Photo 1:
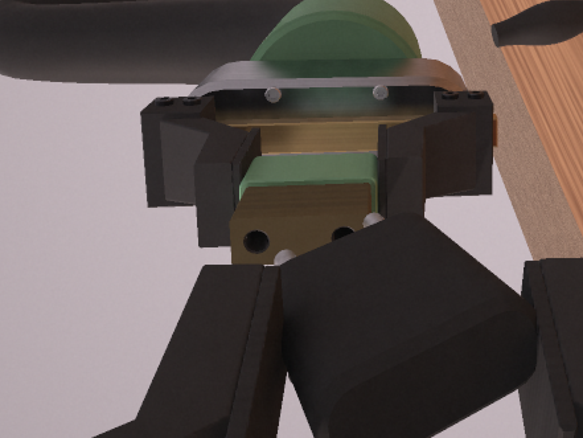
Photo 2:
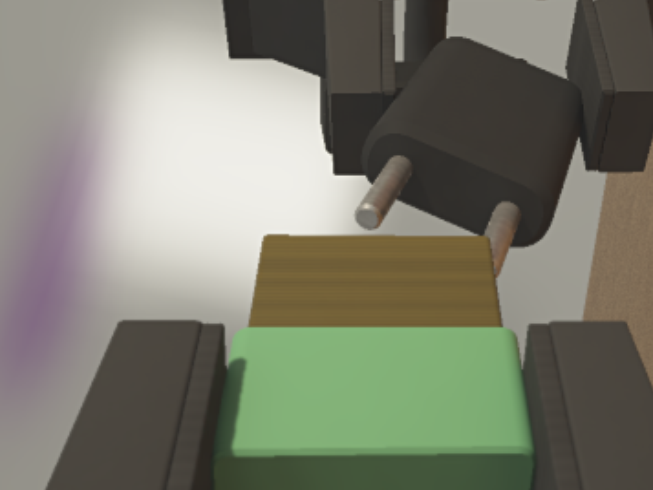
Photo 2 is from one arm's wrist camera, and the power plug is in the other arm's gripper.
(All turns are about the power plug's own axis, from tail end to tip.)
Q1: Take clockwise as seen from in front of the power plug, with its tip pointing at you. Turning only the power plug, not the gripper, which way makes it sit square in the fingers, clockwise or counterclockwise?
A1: Counterclockwise
